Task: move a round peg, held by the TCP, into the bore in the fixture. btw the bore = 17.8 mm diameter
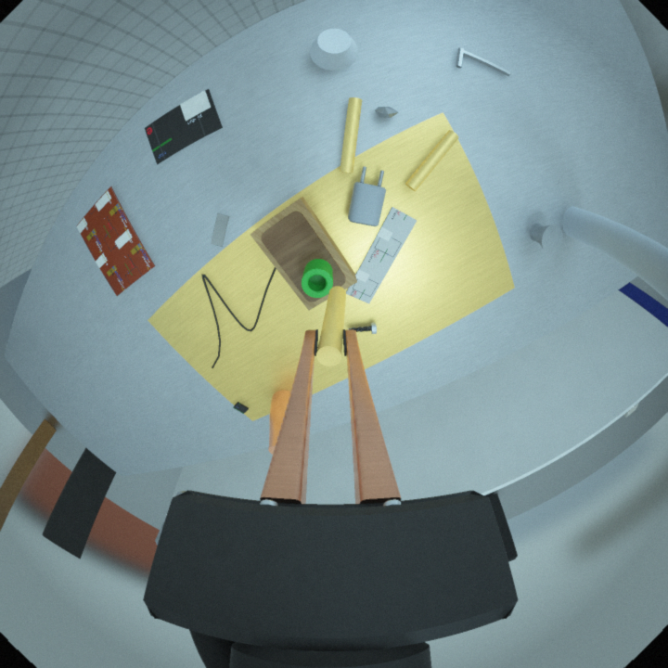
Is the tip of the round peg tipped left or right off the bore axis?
Right
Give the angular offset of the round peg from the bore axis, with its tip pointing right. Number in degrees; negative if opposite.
5
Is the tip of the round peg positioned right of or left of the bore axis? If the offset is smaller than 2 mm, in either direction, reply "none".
Right
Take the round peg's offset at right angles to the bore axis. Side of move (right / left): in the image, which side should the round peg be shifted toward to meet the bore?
Left
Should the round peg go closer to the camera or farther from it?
Farther
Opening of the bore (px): [317, 283]
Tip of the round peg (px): [337, 294]
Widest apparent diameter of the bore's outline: 18 px
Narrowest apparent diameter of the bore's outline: 17 px
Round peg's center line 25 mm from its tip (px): [335, 307]
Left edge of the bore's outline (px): [308, 283]
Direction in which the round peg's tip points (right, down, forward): [0.08, -0.52, 0.85]
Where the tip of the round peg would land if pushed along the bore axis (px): [336, 275]
